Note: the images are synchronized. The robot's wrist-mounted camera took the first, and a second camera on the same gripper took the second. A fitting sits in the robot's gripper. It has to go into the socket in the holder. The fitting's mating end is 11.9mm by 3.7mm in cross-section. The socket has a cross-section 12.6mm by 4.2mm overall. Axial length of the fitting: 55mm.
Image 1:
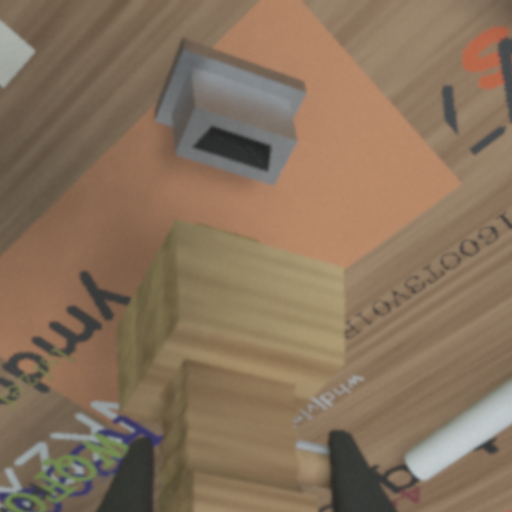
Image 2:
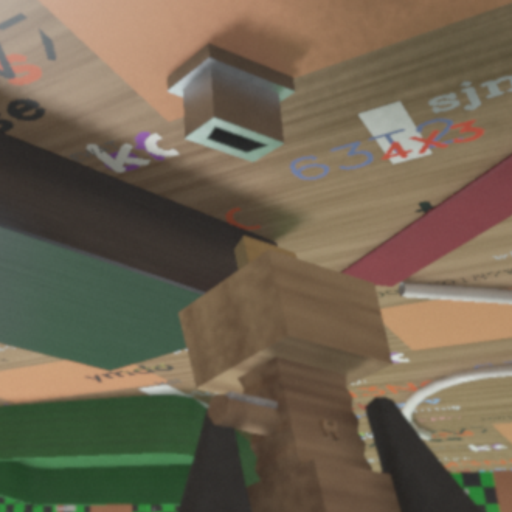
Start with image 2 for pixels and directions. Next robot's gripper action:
Swing the fitting's back end 7° left and 8° away from the camera, pivoting on its tip. Move the fitting 3.2 mm left and 1.5 mm towards the camera. Then slide it straight in.
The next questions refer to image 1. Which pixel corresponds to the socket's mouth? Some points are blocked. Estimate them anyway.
(236, 147)
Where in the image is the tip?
(223, 240)
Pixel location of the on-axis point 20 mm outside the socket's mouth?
(248, 233)
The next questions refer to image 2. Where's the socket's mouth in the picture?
(234, 140)
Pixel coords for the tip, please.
(262, 249)
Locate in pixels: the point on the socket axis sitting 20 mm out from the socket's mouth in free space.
(241, 239)
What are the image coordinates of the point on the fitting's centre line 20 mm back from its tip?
(286, 353)
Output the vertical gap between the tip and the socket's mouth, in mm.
21.5
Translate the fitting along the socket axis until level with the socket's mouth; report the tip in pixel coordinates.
(253, 143)
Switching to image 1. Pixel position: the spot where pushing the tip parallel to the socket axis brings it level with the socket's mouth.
(212, 147)
